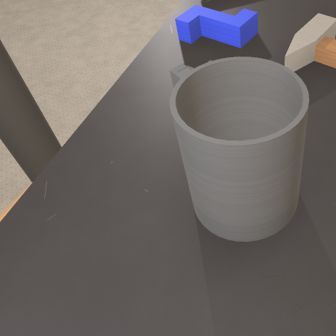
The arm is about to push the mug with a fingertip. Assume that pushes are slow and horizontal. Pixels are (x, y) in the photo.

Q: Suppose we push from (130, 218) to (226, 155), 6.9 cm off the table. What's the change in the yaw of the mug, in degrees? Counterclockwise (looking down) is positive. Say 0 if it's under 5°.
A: 29
